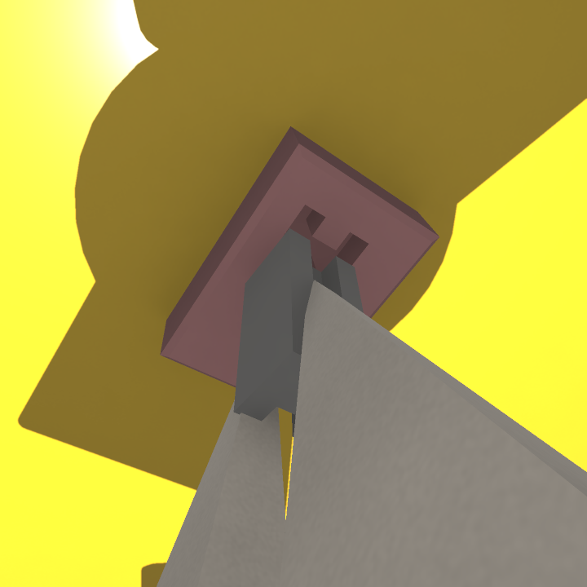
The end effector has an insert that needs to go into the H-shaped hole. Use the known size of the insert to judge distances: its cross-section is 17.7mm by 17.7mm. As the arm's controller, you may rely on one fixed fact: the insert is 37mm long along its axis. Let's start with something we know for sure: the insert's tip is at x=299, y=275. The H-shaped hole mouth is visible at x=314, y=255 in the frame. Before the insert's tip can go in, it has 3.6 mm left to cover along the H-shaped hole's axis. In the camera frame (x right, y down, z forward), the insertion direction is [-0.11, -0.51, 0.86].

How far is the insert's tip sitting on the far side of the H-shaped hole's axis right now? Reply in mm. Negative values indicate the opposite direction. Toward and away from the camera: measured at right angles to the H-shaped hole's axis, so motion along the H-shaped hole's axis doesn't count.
+2
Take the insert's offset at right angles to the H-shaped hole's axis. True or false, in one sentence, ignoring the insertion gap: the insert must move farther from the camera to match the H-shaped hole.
False, it must not move farther from the camera.
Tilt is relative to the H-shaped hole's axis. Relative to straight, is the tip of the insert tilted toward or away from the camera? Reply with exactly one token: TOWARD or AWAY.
TOWARD
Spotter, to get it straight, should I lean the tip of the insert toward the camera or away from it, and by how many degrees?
Away from the camera, 6°
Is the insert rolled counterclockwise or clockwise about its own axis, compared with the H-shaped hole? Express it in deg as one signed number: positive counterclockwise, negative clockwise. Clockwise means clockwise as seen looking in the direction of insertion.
-1
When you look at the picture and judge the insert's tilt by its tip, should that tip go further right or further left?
The tip should go further left.
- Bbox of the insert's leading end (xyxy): [246, 232, 353, 313]
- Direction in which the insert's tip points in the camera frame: [-0.02, -0.62, 0.78]
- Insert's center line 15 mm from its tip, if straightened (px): x=308, y=310
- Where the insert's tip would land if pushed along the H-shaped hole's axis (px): x=297, y=268
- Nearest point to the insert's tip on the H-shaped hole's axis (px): x=317, y=262
